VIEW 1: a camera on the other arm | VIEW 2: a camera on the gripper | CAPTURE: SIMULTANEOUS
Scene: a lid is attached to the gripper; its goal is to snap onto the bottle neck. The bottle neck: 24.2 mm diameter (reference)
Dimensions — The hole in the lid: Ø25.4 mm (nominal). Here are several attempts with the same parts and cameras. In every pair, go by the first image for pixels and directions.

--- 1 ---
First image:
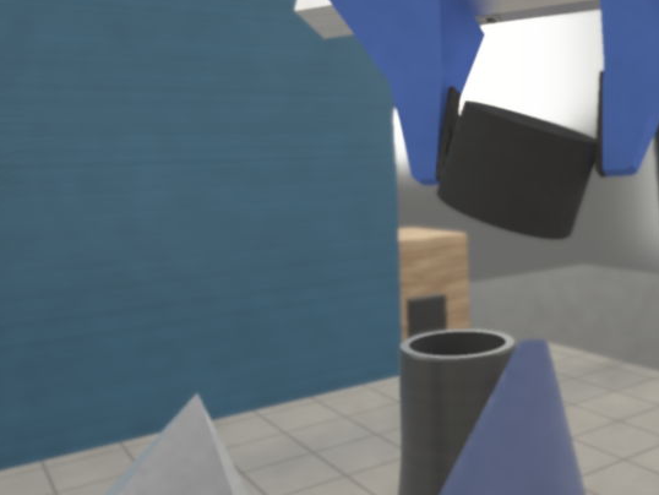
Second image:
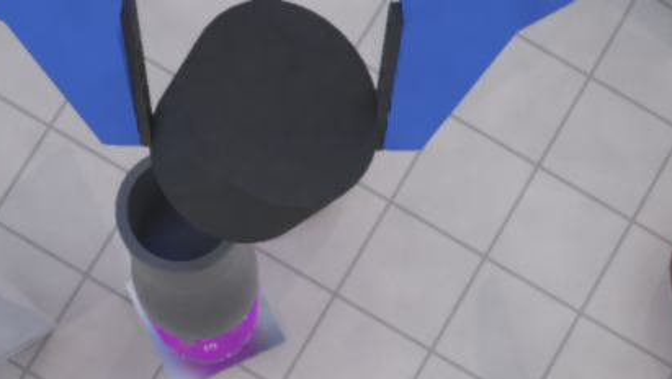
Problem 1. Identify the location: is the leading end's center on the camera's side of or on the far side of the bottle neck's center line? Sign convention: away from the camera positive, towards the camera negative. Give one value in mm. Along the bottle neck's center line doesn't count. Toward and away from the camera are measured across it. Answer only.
-4.2
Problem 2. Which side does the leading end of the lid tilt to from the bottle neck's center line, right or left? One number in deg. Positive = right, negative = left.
-19
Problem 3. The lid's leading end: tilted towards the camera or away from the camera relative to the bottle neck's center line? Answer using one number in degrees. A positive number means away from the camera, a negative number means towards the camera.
9

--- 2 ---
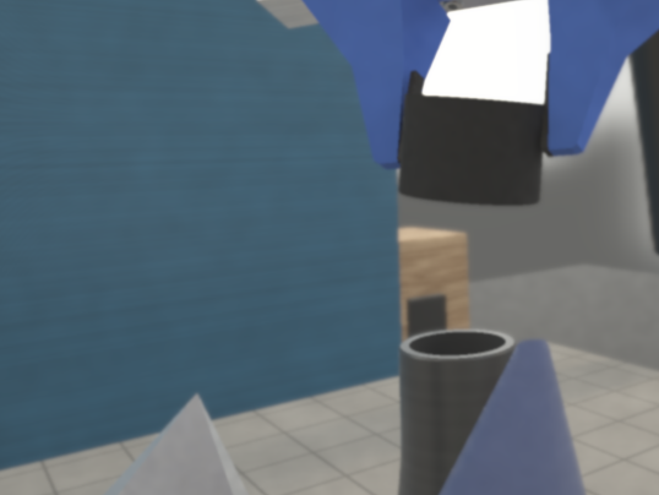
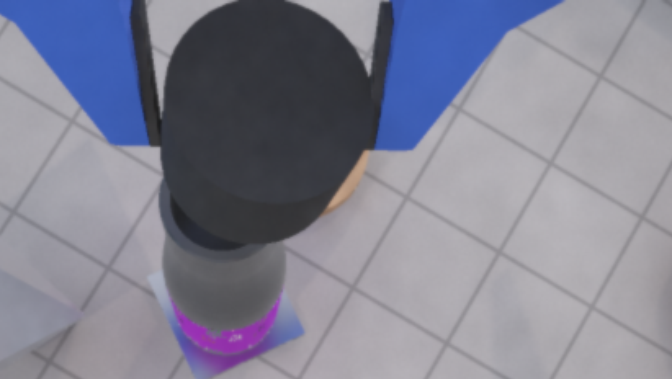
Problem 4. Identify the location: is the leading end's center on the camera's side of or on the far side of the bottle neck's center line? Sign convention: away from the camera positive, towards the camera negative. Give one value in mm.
-5.0
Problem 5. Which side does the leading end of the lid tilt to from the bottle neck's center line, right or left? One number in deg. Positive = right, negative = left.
-6
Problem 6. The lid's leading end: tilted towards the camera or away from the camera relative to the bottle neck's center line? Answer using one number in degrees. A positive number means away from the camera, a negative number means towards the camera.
3

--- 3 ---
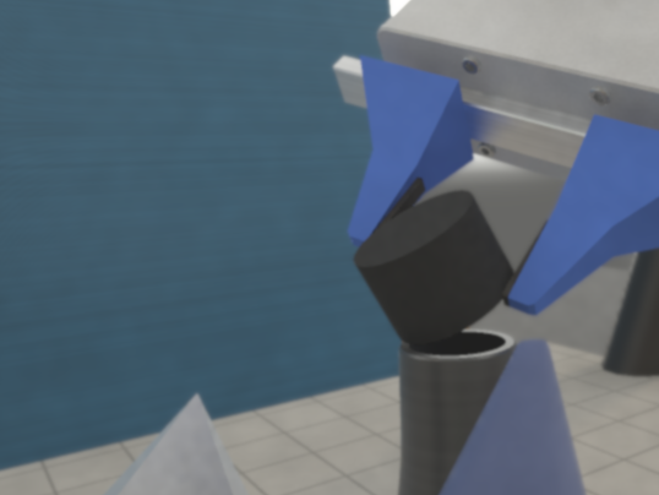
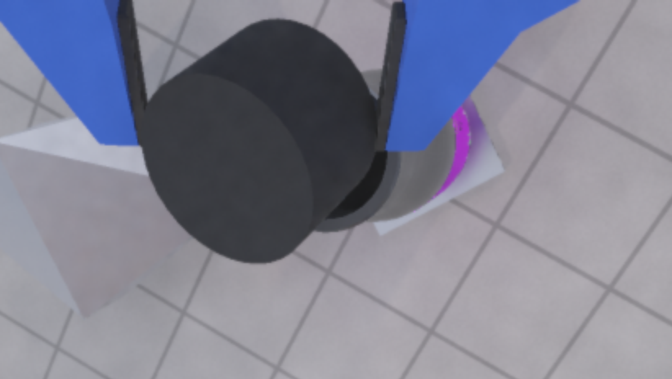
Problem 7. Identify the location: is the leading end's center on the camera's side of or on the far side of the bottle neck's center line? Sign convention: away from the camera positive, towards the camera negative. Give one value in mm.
7.0
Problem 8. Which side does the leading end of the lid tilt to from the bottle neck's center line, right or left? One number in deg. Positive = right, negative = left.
26
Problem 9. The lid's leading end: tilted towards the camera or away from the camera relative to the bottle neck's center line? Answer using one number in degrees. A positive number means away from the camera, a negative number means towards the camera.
15

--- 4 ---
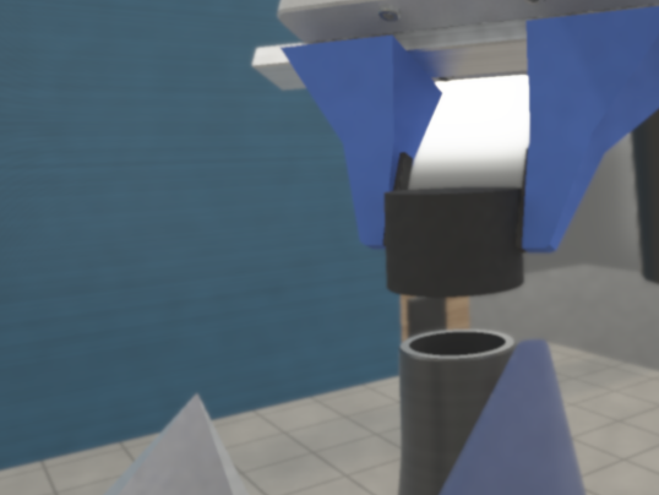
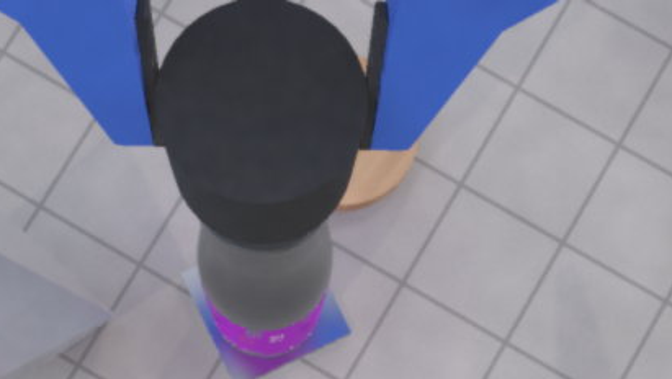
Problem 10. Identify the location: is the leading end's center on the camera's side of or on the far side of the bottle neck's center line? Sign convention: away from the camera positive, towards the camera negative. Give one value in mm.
0.0
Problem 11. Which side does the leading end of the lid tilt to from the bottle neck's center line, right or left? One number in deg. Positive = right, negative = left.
0
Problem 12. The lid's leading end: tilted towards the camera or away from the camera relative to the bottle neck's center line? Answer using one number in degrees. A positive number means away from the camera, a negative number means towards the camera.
0
